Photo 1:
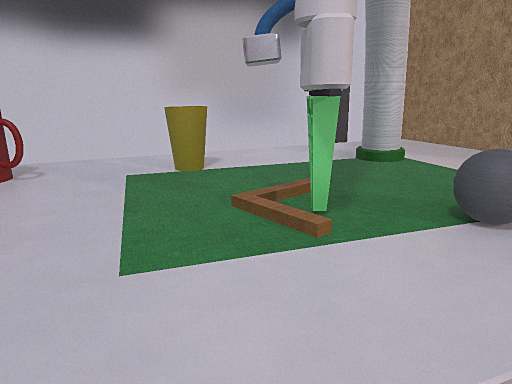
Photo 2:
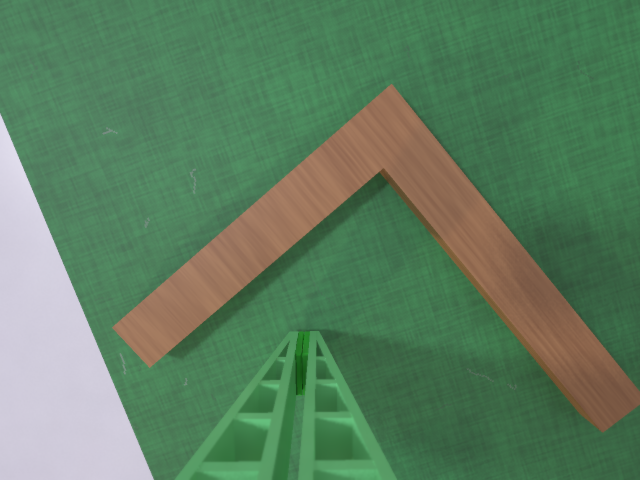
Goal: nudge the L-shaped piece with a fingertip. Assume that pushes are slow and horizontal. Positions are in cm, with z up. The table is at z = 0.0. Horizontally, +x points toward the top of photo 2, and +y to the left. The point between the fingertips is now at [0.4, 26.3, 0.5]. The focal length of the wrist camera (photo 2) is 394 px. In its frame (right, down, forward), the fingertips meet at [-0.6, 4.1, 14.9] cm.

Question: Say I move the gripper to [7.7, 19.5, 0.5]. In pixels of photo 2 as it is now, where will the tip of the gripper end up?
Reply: [494, 152]

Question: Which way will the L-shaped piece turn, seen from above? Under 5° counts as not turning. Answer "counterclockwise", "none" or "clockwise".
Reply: none

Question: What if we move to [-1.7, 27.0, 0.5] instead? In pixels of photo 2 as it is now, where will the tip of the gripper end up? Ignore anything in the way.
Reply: [285, 401]
